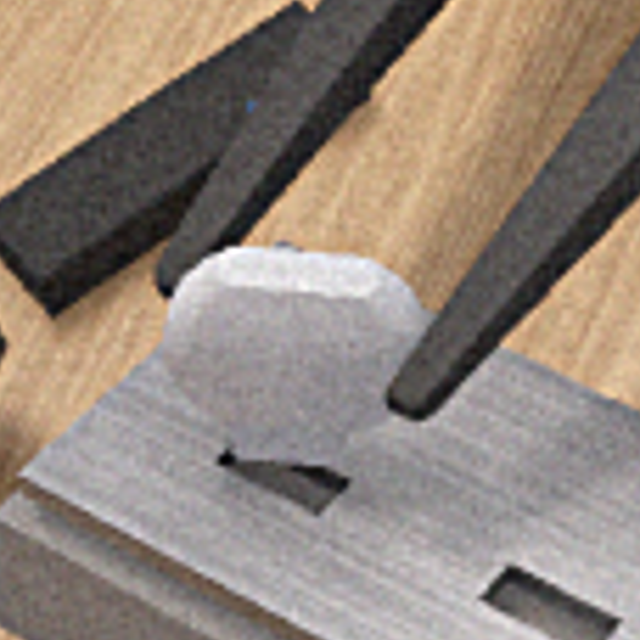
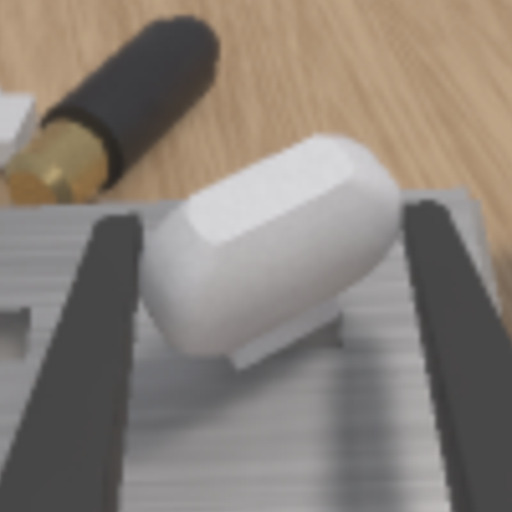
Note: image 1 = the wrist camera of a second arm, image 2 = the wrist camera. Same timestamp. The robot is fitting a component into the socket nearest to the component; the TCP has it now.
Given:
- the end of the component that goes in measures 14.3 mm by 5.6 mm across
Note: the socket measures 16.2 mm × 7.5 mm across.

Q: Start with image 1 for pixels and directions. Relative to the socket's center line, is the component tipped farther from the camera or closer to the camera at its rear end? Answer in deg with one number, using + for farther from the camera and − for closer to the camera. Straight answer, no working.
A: 0
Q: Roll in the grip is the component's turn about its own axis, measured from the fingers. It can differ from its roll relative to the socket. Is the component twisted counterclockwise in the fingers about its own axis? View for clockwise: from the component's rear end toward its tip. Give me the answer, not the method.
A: Yes
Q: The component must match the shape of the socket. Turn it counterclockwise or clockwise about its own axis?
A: Clockwise
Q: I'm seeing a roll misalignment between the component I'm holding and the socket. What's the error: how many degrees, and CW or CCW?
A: 29° CCW
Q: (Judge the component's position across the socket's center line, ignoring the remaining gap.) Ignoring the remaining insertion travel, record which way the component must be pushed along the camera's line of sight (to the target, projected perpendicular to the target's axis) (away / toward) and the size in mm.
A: Toward, 1.7 mm
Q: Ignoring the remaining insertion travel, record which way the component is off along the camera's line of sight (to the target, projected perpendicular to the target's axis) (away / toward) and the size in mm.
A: Away, 1.7 mm
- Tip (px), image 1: (292, 448)
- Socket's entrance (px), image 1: (282, 471)
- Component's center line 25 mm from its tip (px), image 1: (297, 297)
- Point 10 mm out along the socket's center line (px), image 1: (284, 414)
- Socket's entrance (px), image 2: (276, 323)
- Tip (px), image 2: (276, 327)
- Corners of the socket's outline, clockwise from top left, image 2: (212, 300), (337, 294), (342, 347), (212, 353)
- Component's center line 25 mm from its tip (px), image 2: (271, 209)
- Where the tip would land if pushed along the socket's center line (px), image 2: (276, 338)
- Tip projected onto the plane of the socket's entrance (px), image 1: (292, 461)
